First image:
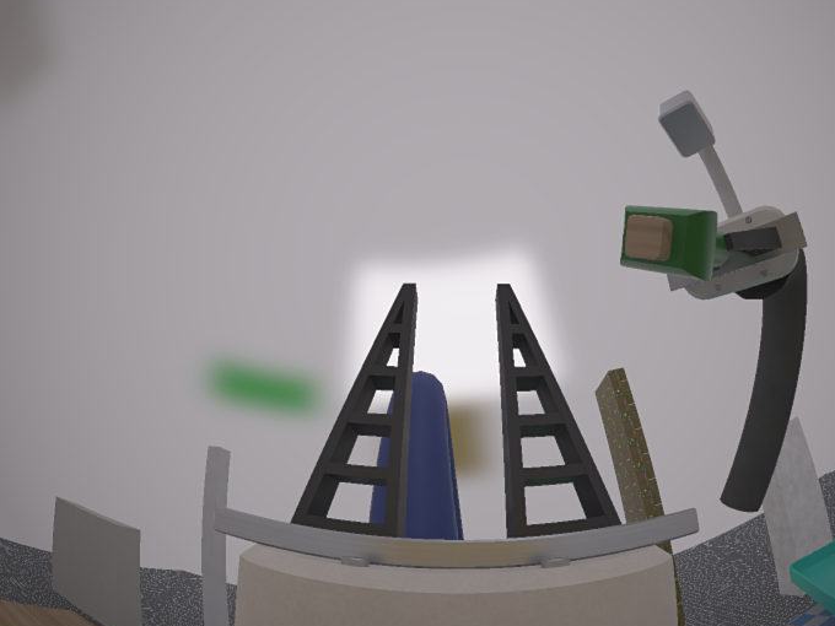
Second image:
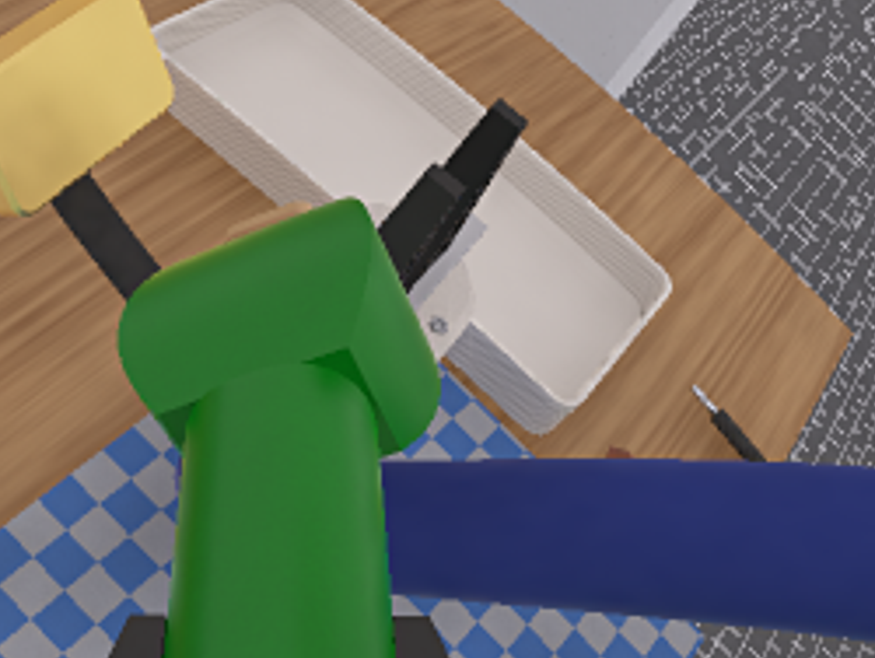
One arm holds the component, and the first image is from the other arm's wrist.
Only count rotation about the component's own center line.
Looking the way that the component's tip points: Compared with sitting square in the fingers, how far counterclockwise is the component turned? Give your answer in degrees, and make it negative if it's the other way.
25

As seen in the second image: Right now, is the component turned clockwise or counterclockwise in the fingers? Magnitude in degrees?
counterclockwise, 25°

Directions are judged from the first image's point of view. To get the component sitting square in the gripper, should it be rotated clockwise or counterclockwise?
counterclockwise

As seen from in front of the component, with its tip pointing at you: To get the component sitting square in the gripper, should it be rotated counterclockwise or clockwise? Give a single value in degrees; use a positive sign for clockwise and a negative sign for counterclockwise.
-25
